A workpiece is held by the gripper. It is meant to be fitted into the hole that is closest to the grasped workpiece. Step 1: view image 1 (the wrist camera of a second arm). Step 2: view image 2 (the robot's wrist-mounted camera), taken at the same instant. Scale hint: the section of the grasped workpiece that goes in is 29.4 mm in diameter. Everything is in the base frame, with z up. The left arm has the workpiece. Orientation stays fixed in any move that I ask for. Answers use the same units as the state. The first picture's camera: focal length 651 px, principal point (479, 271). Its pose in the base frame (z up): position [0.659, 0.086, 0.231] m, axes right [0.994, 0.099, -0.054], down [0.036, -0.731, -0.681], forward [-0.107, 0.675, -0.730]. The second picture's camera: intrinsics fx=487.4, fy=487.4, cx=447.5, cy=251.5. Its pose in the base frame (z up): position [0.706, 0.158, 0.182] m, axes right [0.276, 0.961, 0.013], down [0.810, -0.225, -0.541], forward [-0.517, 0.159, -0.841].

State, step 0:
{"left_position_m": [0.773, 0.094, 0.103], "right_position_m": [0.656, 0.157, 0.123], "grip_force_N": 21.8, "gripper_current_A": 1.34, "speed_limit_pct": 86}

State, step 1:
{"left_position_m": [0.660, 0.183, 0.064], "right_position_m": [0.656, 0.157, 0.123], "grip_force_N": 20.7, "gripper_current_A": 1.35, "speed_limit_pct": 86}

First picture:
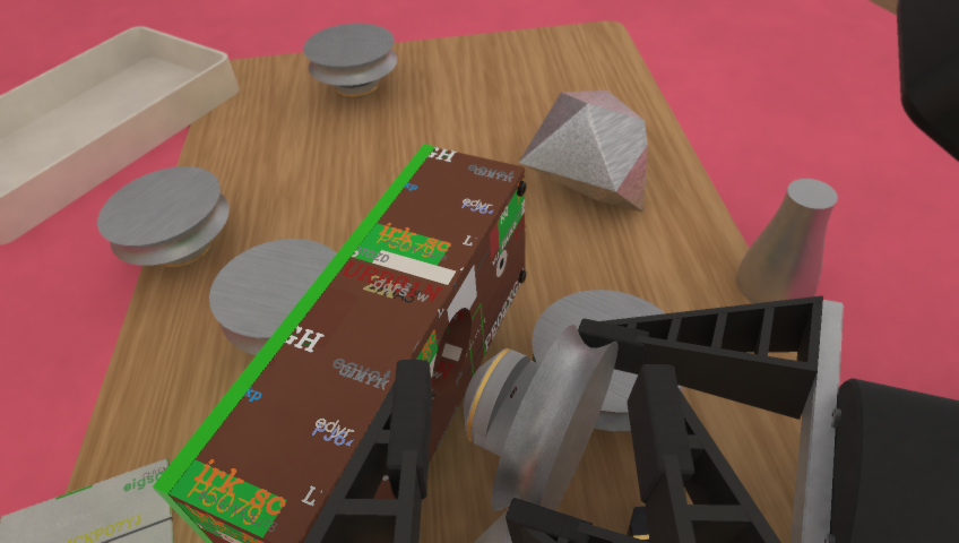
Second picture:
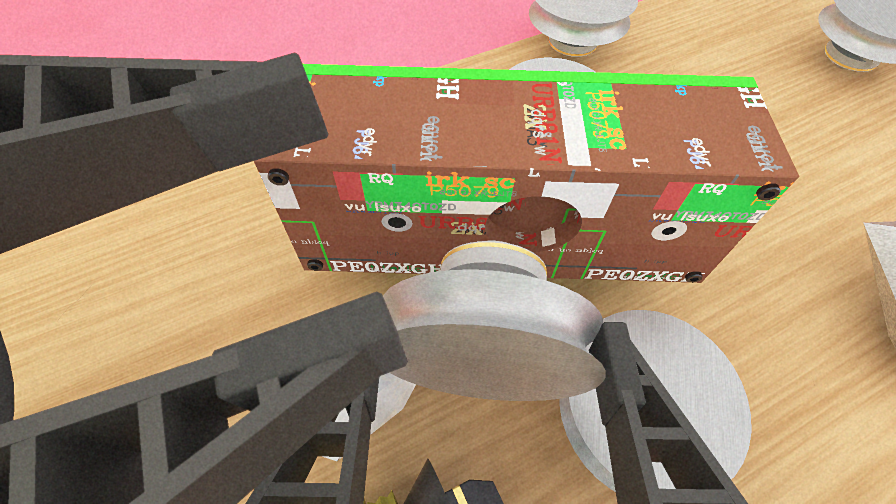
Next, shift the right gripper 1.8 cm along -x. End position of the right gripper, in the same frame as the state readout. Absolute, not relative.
[0.638, 0.157, 0.123]
